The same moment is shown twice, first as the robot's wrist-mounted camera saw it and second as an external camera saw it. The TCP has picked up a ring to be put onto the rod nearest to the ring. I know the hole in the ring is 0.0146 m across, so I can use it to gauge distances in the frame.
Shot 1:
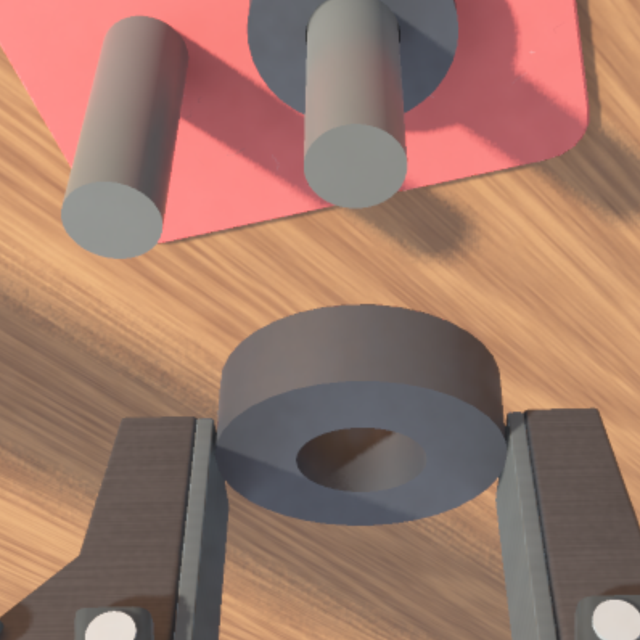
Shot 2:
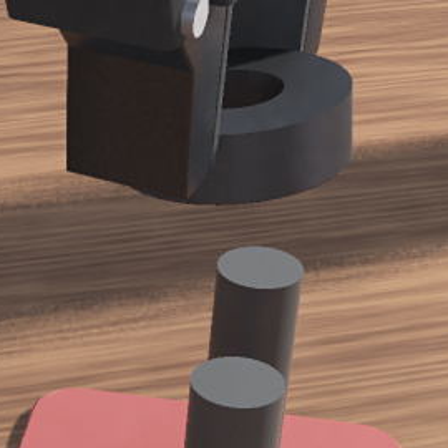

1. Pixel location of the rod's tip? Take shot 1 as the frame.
(355, 167)
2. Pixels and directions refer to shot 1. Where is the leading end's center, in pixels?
(360, 387)
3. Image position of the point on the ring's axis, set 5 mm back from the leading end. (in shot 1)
(361, 424)
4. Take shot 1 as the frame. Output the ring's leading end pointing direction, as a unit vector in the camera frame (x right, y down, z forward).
[-0.01, -0.84, 0.54]
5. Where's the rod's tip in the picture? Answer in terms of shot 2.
(237, 381)
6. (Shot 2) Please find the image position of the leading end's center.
(231, 157)
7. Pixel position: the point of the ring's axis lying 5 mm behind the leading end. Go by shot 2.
(230, 122)
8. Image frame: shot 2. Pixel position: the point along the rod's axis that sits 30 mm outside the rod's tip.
(258, 199)
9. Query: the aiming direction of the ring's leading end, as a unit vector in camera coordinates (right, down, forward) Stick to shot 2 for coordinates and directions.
[0.12, 0.84, 0.52]
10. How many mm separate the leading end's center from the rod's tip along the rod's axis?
35.3 mm
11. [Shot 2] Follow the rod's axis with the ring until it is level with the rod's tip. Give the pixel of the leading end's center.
(209, 374)
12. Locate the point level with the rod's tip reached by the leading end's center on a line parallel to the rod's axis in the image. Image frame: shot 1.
(356, 193)
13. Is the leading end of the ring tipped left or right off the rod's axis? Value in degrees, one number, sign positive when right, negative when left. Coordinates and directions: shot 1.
1
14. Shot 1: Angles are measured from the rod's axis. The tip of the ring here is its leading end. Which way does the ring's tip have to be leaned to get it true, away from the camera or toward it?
Away
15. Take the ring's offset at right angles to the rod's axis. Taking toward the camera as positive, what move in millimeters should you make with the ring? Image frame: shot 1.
4.4 mm
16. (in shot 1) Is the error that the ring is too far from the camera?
Yes
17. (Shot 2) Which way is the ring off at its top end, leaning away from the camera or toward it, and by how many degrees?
Away from the camera, 3°
